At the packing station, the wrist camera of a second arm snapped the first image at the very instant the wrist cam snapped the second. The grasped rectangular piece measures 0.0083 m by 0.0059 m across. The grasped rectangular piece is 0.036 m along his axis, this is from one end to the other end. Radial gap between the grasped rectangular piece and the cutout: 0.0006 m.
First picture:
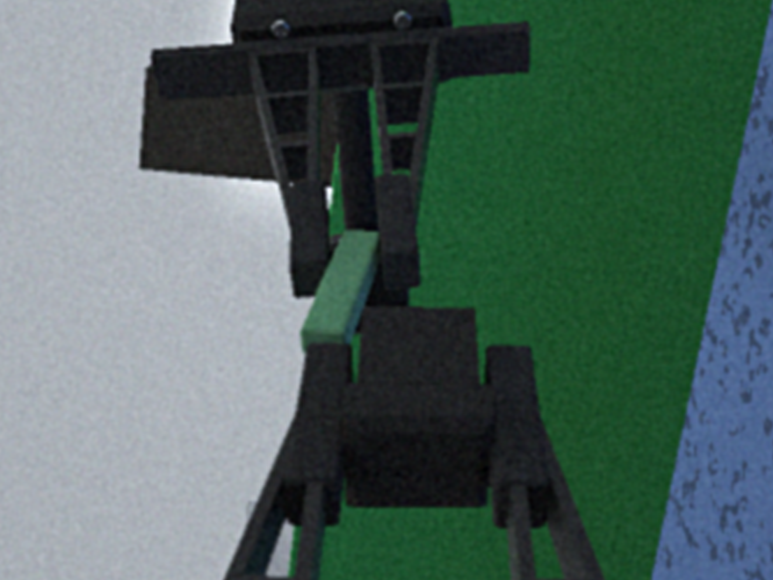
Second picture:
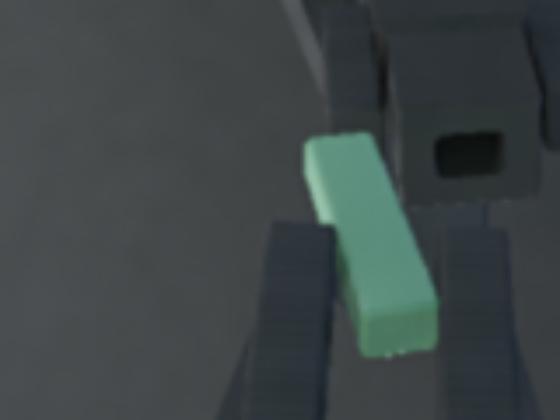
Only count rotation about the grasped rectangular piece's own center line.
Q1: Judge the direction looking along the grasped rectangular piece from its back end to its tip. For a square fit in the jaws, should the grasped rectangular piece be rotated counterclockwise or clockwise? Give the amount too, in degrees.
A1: clockwise, 1.1 degrees
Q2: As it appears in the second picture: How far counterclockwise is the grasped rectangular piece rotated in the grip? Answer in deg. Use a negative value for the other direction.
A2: 1.1
